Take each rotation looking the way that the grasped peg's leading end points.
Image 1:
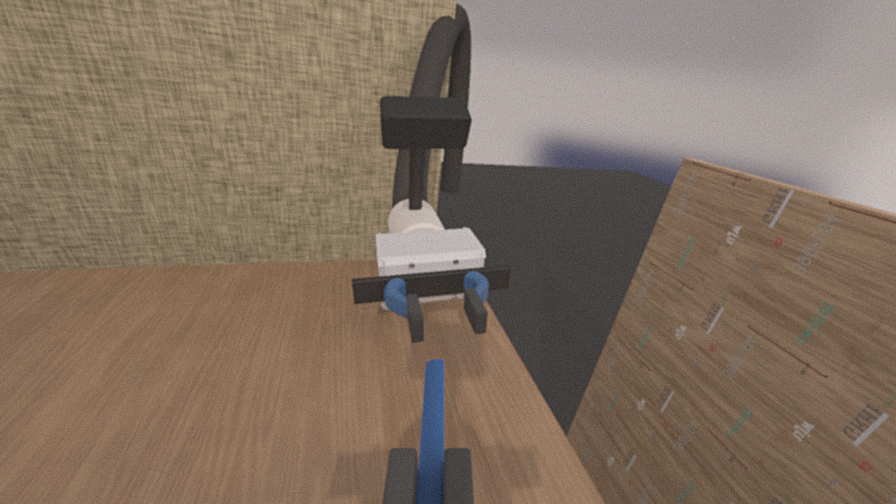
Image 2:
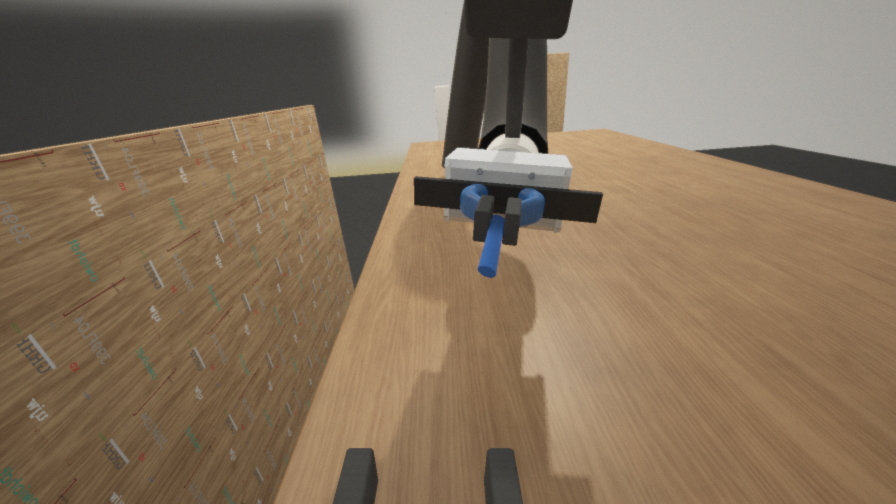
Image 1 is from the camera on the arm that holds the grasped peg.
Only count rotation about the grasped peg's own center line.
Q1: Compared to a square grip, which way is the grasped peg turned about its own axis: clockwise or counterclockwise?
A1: counterclockwise
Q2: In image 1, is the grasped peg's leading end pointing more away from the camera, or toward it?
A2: away
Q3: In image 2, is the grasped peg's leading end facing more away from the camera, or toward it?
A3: toward
